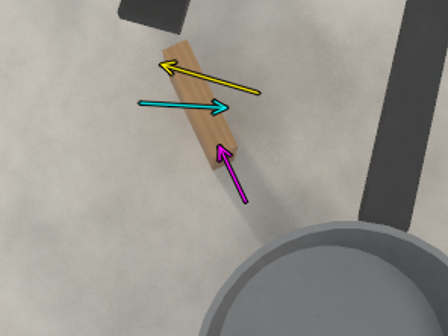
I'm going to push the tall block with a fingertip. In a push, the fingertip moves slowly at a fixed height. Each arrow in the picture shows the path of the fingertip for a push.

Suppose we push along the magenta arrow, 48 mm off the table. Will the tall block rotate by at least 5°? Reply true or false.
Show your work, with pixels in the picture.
The push goes from (245, 201) to (219, 146).
In the picture, it goes mostly up.
The center of mass is at (200, 110).
The push's line passes through the center of mass.
Pushing up, through the center of mass, slides it with almost no turn.
Answer: false
